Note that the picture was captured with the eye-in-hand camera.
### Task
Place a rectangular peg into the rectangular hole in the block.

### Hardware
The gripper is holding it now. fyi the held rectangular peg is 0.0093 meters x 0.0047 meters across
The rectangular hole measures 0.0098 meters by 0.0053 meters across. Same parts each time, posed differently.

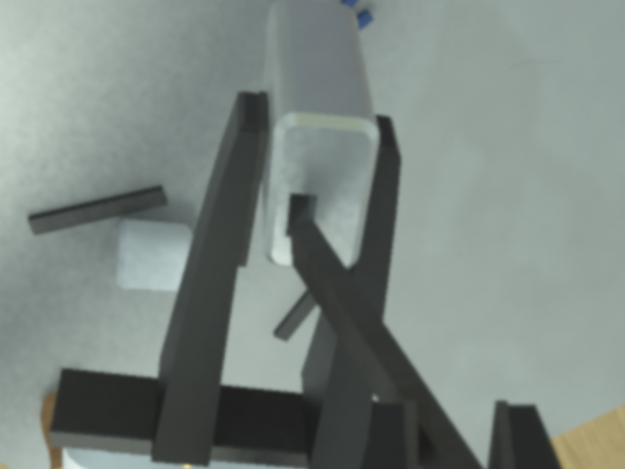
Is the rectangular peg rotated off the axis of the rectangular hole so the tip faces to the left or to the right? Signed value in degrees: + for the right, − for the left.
-20.3
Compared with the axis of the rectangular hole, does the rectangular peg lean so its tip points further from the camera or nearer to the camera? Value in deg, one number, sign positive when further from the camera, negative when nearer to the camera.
-4.6
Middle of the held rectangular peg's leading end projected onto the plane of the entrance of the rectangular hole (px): (300, 225)

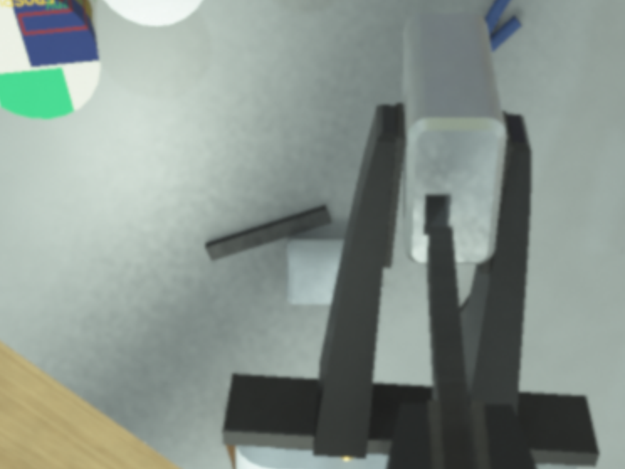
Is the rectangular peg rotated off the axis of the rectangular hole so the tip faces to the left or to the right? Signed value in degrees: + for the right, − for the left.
0.0
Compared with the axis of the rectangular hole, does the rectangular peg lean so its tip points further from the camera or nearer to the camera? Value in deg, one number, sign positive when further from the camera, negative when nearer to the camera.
0.0
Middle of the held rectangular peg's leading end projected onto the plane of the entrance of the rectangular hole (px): (437, 215)
